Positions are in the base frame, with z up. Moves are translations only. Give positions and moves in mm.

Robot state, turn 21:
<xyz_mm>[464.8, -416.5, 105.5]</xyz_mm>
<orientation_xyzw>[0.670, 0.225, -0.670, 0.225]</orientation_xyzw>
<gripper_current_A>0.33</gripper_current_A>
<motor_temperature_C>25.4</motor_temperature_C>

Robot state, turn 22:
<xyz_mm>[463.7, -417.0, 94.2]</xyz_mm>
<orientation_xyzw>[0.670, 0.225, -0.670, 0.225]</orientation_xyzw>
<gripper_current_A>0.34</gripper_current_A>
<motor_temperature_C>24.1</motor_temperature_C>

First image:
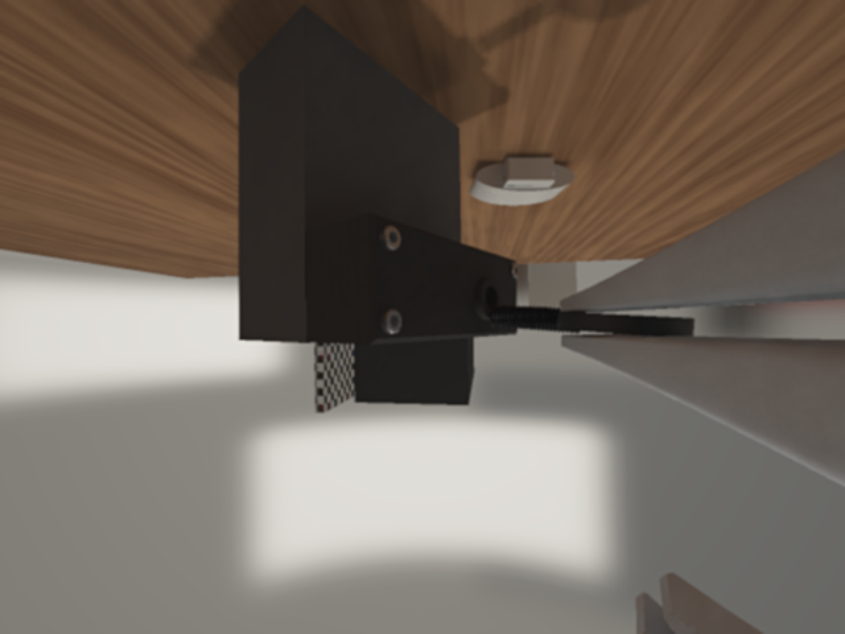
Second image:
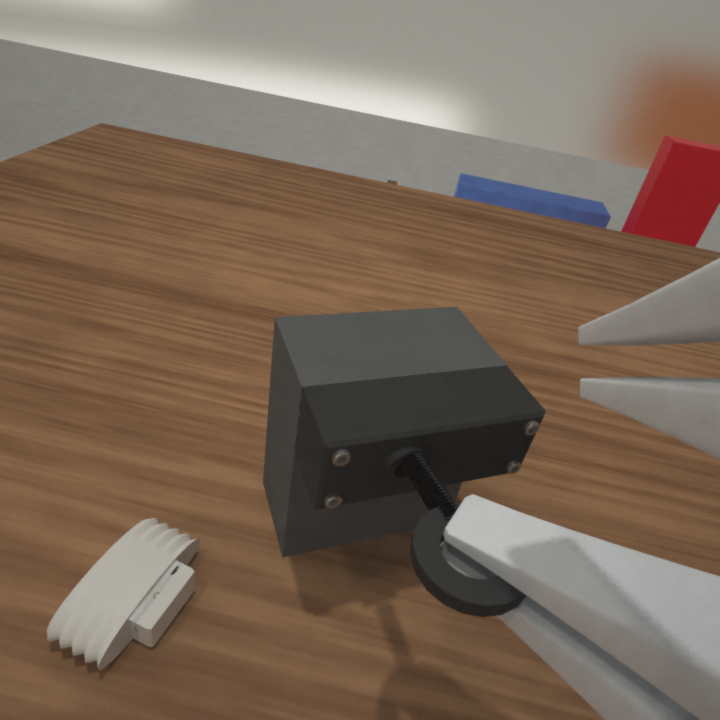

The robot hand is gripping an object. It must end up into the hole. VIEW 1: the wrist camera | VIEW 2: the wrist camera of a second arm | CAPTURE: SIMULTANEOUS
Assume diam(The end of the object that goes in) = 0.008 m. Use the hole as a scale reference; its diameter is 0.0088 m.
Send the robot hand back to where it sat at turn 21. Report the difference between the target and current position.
[1.1, 0.5, 11.3]
